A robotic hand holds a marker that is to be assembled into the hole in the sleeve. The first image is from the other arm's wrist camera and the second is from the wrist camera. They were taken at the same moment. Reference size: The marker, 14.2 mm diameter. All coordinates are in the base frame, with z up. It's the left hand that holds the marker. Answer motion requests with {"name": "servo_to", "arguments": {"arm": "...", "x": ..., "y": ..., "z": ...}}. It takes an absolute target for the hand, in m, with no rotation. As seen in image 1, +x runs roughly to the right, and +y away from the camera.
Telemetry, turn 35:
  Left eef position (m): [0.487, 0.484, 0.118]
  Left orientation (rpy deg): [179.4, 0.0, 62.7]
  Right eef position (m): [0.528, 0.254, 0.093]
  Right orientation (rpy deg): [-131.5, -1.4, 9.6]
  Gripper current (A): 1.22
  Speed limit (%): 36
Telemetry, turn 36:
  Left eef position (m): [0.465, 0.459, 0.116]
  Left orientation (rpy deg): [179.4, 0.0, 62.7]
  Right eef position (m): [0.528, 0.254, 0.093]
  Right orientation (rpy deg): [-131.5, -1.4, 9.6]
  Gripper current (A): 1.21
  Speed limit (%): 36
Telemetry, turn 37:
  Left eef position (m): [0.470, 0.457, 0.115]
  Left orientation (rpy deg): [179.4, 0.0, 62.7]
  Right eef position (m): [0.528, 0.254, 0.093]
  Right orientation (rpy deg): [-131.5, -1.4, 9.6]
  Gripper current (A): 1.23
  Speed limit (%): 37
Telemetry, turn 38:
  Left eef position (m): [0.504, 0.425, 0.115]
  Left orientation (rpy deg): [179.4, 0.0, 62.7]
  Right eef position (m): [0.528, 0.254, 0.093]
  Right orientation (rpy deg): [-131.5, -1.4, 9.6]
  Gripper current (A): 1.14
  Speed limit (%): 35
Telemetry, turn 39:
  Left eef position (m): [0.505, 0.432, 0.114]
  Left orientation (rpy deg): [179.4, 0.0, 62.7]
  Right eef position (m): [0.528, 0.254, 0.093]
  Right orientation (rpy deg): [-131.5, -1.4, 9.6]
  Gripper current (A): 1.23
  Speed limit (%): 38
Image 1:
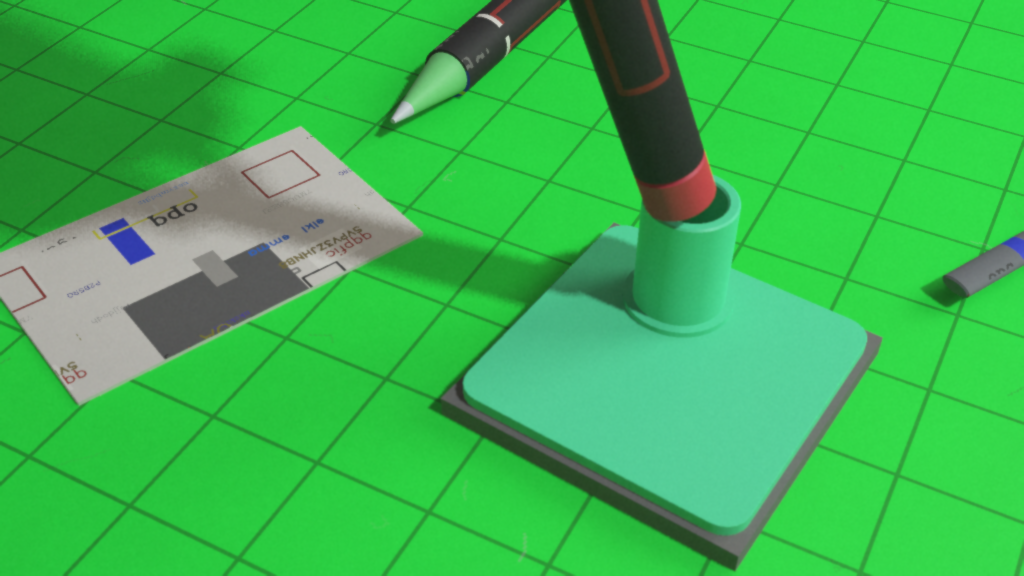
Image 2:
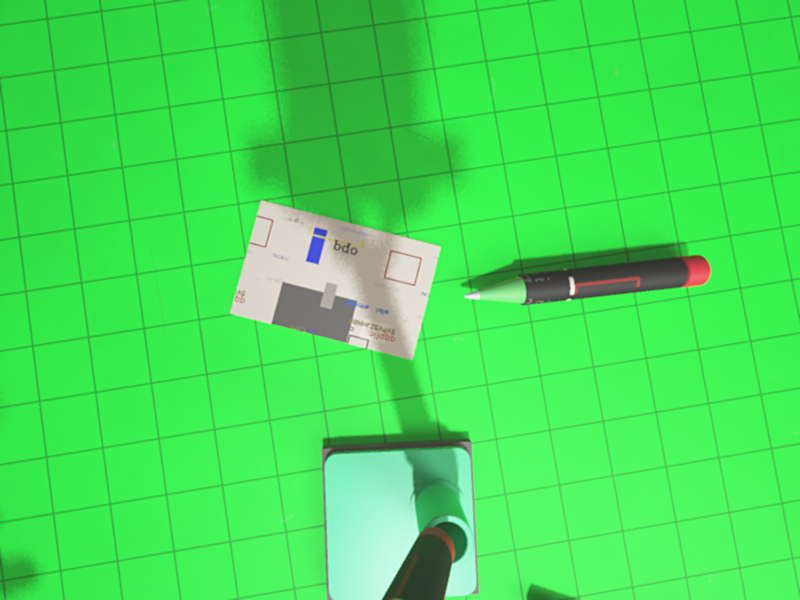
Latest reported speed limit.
38%

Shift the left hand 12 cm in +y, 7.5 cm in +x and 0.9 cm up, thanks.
{"name": "servo_to", "arguments": {"arm": "left", "x": 0.580, "y": 0.552, "z": 0.123}}

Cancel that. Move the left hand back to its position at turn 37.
{"name": "servo_to", "arguments": {"arm": "left", "x": 0.470, "y": 0.457, "z": 0.115}}
